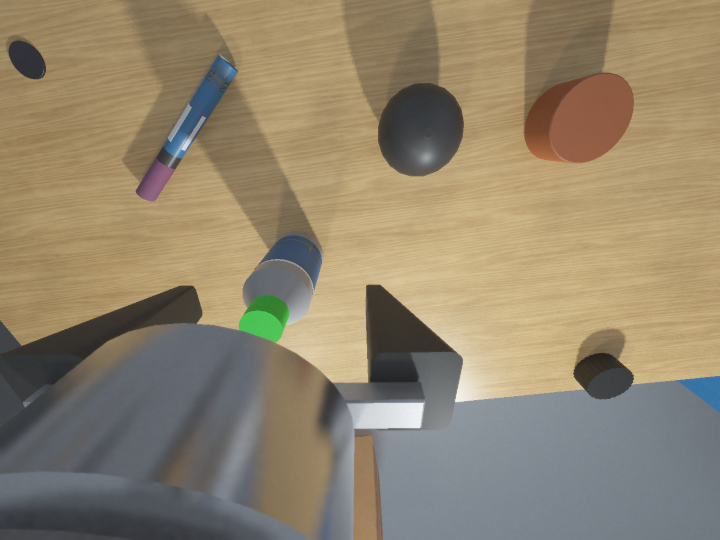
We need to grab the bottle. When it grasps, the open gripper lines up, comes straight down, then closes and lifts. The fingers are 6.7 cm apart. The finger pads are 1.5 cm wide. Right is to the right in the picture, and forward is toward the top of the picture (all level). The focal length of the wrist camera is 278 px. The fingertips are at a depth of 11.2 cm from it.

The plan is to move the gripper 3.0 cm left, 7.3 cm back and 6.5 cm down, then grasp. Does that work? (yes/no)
no

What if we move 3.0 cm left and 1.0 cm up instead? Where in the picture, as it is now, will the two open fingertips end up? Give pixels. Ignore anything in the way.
(105, 315) and (286, 314)

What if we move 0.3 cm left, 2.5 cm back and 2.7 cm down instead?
(232, 313) and (359, 312)
